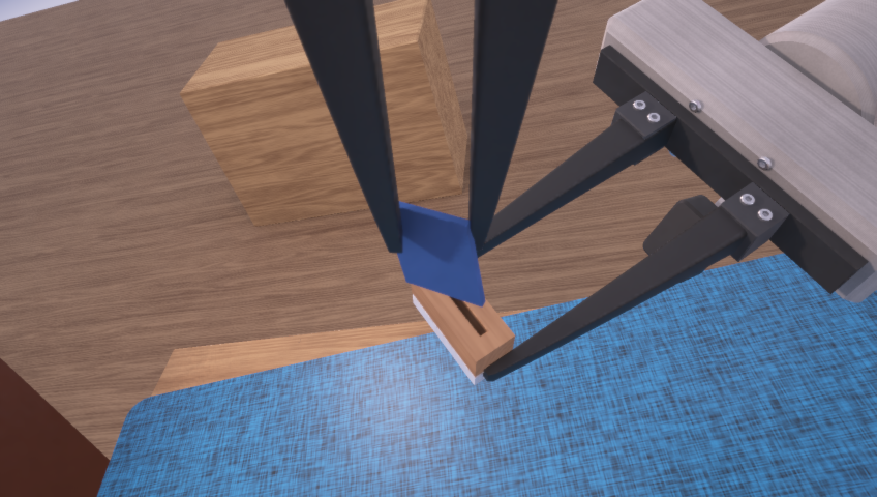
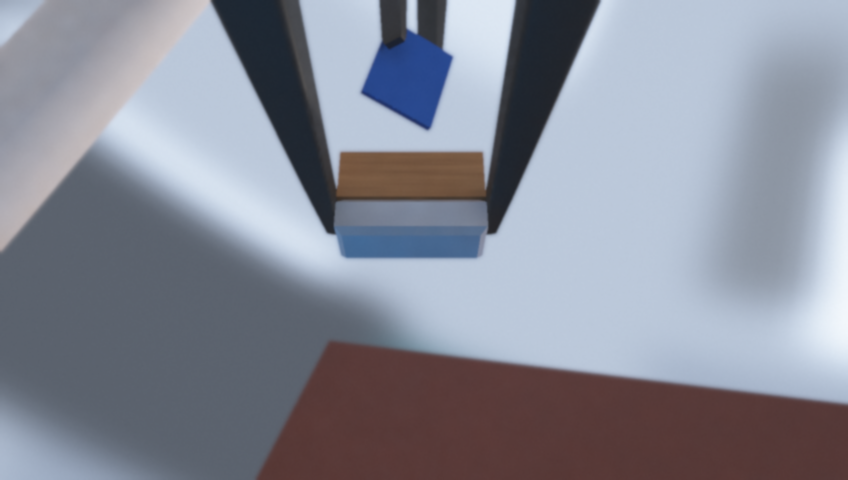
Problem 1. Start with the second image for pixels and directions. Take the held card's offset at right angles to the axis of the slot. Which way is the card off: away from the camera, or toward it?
away
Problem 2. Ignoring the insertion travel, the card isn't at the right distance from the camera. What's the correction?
Bring it closer to the camera.
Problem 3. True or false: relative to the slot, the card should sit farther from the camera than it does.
False
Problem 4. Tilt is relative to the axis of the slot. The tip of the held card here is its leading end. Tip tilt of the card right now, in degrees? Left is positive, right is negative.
+14°
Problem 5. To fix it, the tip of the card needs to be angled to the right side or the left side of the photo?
It needs to be angled to the right side.
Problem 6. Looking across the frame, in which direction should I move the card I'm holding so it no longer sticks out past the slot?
To the right.
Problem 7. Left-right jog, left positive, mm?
-5 mm
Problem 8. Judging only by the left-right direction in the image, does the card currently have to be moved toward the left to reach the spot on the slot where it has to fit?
No
